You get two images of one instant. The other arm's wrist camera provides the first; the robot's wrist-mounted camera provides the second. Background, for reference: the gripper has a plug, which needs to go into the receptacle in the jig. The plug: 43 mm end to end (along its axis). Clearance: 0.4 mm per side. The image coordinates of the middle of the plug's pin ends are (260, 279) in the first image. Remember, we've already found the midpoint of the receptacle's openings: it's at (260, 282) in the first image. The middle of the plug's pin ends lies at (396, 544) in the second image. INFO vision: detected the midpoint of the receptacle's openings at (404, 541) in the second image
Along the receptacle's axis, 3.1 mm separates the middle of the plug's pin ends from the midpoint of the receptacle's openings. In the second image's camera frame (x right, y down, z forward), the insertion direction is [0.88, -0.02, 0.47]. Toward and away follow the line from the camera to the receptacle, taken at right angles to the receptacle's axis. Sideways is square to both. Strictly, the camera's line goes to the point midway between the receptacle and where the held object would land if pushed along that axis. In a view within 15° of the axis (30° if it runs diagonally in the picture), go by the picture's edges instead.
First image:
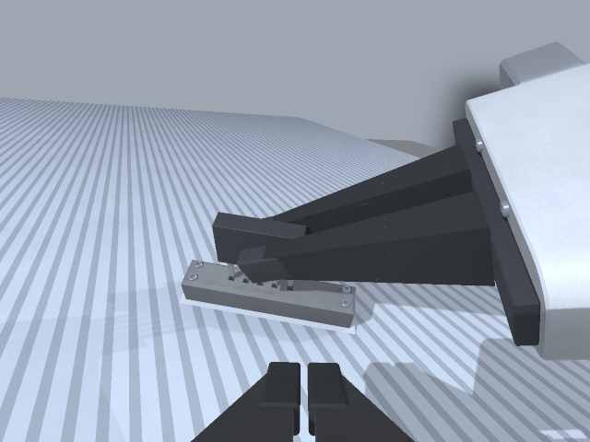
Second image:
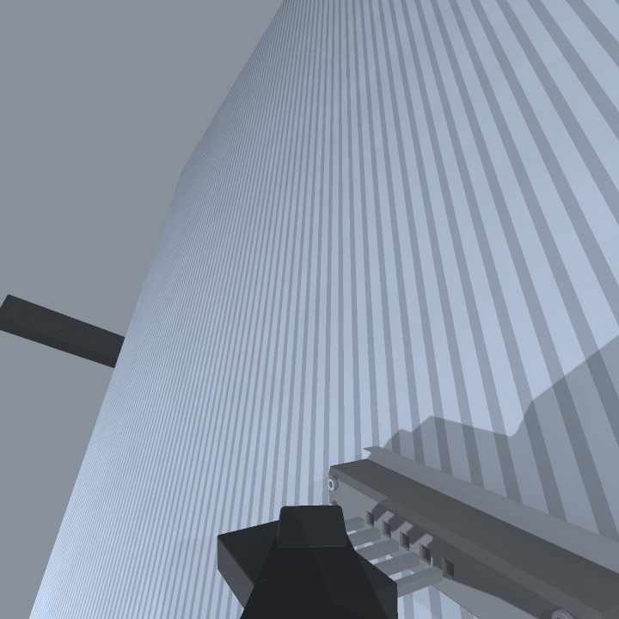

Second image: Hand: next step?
It's lined up and straight, so guide it straight in.
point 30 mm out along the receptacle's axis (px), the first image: (259, 247)
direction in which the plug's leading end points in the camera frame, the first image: [-0.05, 0.69, 0.72]
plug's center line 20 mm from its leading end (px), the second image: (331, 565)
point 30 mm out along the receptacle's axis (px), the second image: (306, 572)
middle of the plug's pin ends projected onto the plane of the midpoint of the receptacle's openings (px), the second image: (405, 541)
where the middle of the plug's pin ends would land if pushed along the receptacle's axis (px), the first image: (260, 282)
